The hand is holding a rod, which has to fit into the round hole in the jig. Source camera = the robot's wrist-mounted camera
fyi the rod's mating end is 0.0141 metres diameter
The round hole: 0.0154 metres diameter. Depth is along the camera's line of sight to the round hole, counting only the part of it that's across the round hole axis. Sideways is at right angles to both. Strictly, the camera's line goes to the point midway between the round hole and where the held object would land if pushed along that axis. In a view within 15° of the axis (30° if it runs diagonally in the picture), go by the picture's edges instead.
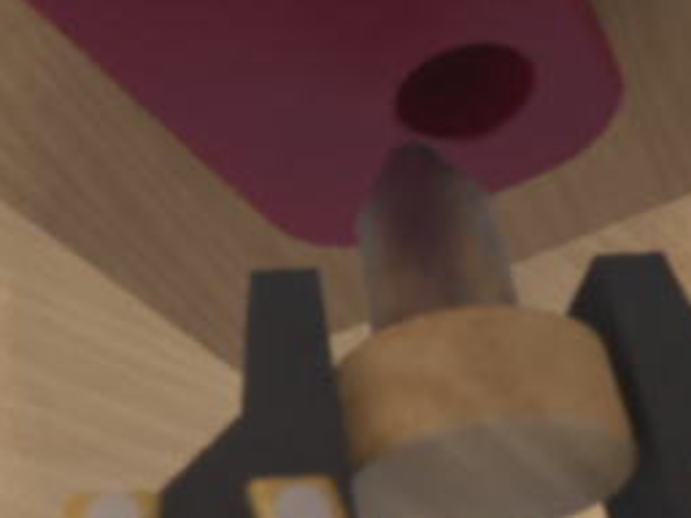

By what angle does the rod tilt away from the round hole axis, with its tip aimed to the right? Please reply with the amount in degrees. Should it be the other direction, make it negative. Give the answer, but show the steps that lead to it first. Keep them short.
Tip at (409, 158)
30 mm back along its center line: (465, 401)
If it were straight, that would be at (469, 398)
The difference has a component of 4.3 px to the left
At about 11.0 px/mm, that's 4.3 / 11.0 = 0.4 mm
Its rear end leans asin(0.4 / 30) = 1° that way, so its tip points to the right
=> 1
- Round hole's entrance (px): (465, 96)
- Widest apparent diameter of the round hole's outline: 142 px
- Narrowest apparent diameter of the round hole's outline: 90 px
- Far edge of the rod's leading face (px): (413, 172)
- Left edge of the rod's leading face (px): (384, 164)
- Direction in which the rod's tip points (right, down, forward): [-0.02, -0.79, 0.61]
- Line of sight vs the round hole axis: 49°
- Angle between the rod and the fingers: 0°
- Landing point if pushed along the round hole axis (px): (396, 109)
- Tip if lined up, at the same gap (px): (480, 145)
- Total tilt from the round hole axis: 1°
